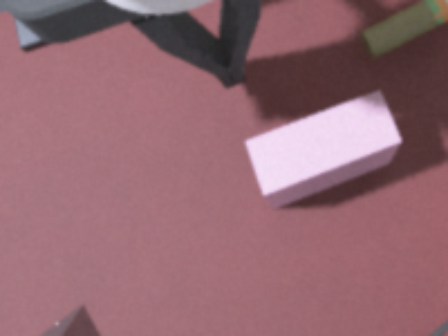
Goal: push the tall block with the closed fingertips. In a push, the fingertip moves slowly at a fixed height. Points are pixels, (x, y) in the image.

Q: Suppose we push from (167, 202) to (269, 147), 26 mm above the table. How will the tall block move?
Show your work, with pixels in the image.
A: In the image, it goes mostly right.
The center of mass is at (323, 153).
The push's line passes above the center of mass.
Pushing right, above the center of mass, turns it clockwise.
Answer: It slides, and turns clockwise by about 5° (seen from above).
